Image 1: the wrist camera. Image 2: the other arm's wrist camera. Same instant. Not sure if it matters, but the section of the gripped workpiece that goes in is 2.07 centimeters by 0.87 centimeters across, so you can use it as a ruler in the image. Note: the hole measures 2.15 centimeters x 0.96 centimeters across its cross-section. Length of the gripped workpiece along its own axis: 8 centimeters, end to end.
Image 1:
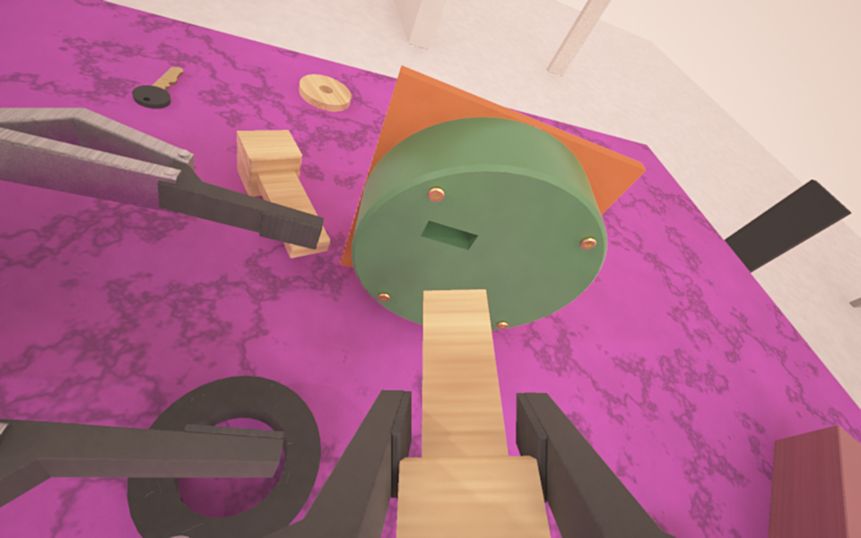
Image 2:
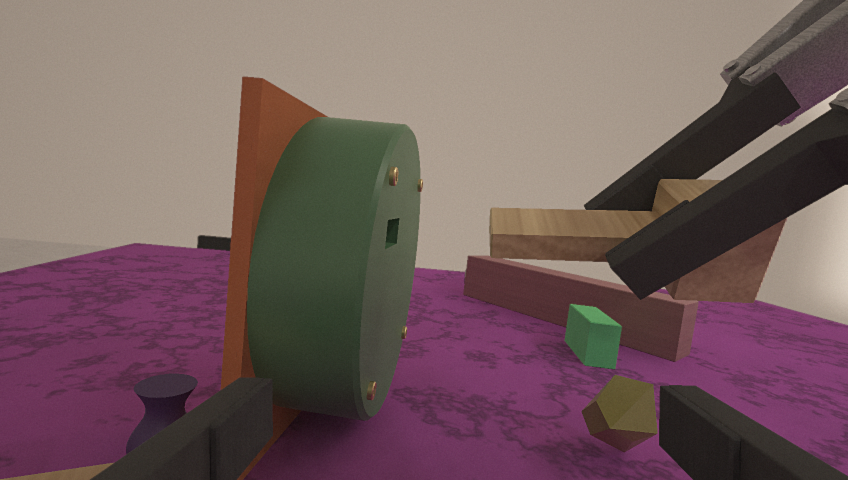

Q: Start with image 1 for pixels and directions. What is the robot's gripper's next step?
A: Tilt the gripped workpiece's tail end 2 degrees left and 5 degrees to the far side, pivoting on its tip. Twist it 23 degrees clockwise, as seen from its tail end. Shift the gripped workpiece 1.7 mm left and 3.9 mm to the far side. Then slide it straight in.
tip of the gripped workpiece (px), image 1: (454, 297)
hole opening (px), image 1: (449, 235)
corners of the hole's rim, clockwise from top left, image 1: (428, 220), (478, 235), (468, 250), (420, 236)
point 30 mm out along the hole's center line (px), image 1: (449, 296)
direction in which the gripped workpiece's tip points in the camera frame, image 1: [0.00, -0.72, 0.69]
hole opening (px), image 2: (392, 232)
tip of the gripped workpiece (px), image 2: (490, 231)
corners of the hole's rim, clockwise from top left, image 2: (387, 219), (399, 217), (396, 243), (384, 249)
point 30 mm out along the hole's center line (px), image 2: (479, 243)
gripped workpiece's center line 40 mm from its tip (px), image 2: (613, 235)
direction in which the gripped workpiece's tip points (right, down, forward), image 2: [-0.99, -0.03, 0.11]
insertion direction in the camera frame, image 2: [-0.99, -0.12, 0.11]
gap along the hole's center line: 33.1 mm
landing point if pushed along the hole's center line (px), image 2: (393, 220)
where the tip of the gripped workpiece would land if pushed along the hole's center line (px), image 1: (453, 228)

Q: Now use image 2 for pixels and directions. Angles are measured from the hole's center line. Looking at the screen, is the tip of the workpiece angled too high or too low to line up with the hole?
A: Too low

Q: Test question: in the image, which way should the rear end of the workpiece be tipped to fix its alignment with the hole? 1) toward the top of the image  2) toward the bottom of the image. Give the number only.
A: 2

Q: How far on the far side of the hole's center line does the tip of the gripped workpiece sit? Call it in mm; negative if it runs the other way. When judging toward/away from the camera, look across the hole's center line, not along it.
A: -0.3

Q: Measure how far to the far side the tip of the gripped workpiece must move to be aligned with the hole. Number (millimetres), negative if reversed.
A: 0.3
